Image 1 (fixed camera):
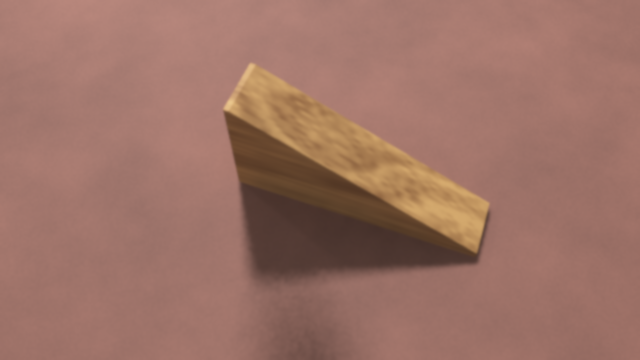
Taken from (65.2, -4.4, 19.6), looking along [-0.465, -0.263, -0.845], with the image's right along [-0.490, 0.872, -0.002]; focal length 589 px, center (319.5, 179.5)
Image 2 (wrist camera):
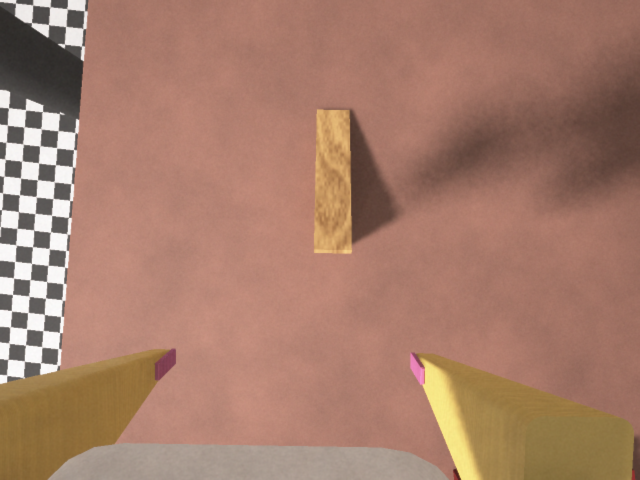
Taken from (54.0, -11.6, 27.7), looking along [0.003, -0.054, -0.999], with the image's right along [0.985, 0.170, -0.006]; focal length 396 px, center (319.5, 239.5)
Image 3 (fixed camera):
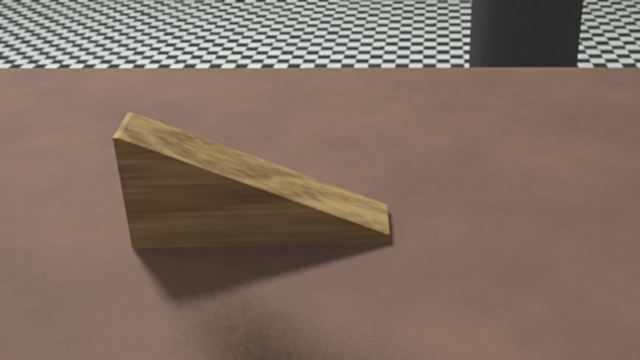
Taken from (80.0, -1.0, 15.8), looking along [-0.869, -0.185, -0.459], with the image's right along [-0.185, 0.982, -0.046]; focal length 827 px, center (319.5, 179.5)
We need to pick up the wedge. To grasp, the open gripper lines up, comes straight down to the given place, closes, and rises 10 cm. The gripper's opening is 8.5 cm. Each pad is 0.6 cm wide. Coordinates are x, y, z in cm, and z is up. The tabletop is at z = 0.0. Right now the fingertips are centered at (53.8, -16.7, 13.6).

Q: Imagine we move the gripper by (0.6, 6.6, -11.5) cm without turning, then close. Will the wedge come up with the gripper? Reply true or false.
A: true
